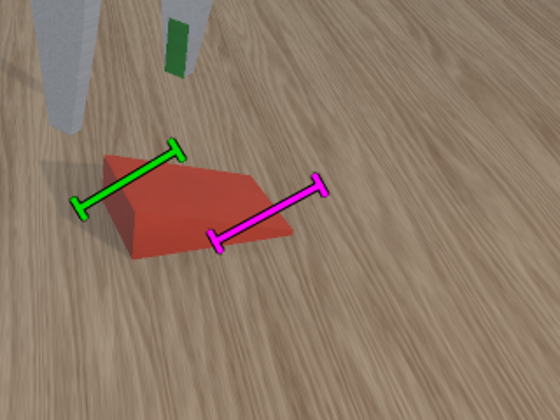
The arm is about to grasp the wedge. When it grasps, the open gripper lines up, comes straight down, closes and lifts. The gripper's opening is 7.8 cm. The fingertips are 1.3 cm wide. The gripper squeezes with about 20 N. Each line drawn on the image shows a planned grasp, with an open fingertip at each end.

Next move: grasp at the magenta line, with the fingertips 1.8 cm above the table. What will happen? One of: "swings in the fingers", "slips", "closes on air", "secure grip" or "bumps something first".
closes on air
